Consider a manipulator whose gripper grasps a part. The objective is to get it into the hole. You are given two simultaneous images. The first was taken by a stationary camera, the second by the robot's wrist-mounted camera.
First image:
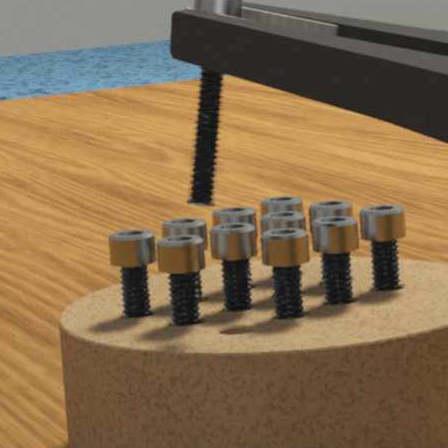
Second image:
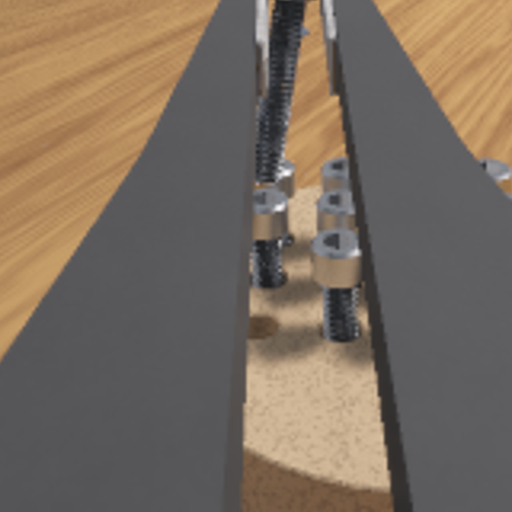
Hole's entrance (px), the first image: (237, 329)
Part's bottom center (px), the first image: (200, 205)
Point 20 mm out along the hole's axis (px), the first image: (229, 226)
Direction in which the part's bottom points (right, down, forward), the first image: [-0.09, 1.00, 0.00]
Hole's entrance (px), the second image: (258, 324)
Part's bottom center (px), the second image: (264, 177)
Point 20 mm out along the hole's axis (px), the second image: (252, 219)
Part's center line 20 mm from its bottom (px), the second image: (279, 74)
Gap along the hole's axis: 23 mm
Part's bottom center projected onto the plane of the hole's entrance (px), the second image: (270, 294)
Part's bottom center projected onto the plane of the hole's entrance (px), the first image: (209, 323)

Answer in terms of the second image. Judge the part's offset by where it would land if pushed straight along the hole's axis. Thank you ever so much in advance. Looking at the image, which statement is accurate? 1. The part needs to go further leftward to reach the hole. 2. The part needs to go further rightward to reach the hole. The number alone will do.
1

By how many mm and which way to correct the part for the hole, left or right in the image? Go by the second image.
3 mm left

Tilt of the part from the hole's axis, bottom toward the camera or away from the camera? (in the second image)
Away

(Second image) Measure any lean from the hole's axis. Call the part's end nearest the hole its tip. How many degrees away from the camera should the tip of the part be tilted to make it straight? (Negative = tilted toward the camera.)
-3°

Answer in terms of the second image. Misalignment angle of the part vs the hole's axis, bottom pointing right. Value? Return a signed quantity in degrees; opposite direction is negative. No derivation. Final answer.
-10

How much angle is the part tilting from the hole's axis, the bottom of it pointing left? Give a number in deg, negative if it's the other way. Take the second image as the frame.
10

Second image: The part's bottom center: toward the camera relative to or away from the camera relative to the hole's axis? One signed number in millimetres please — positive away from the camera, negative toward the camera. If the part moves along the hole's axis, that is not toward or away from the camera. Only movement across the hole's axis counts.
9

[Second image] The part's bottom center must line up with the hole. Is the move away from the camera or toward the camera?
Toward

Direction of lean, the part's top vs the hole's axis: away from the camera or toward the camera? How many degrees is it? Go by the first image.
Away, 6°
